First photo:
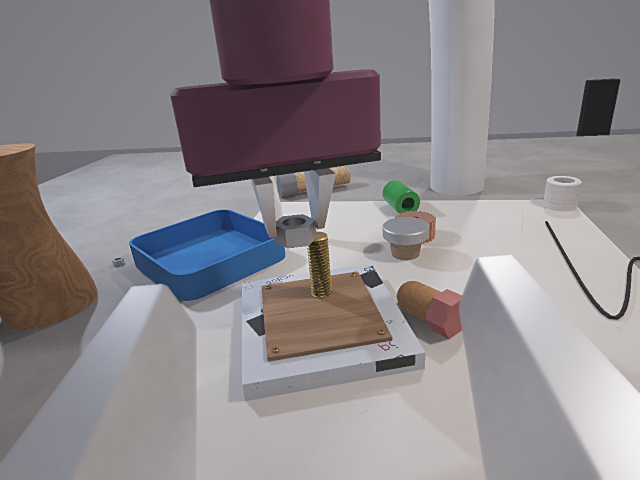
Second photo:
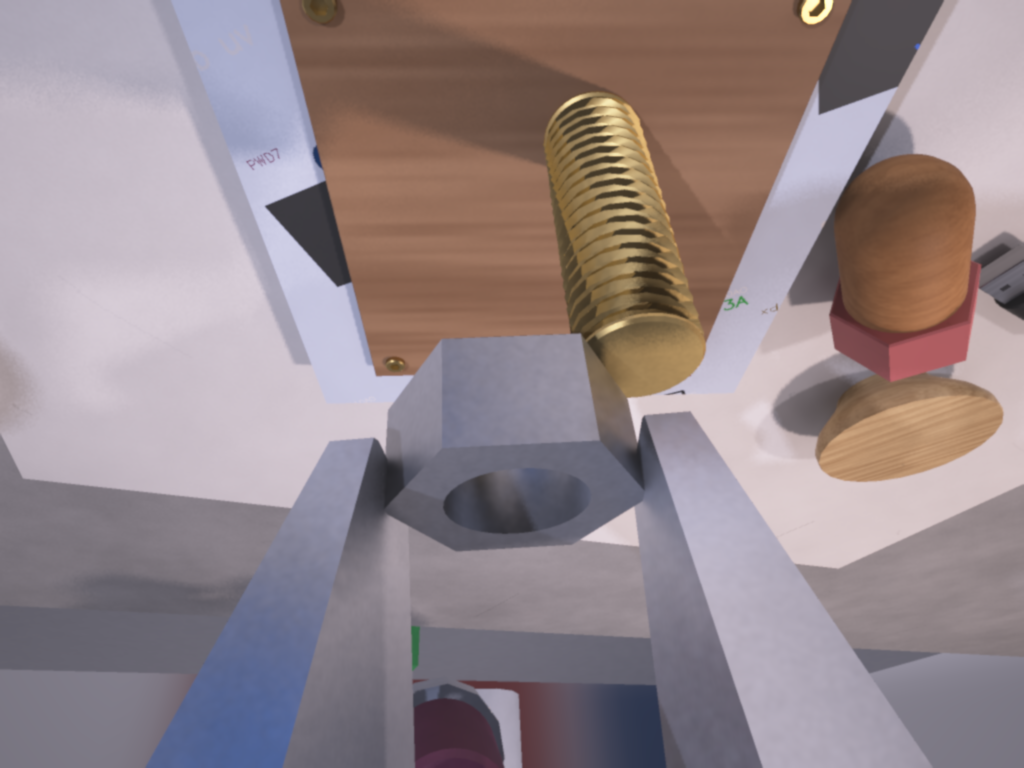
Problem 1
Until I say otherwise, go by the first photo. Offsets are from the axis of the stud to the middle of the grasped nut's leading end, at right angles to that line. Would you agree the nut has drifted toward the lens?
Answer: Yes
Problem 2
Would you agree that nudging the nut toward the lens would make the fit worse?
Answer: Yes
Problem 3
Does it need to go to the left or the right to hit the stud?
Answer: right
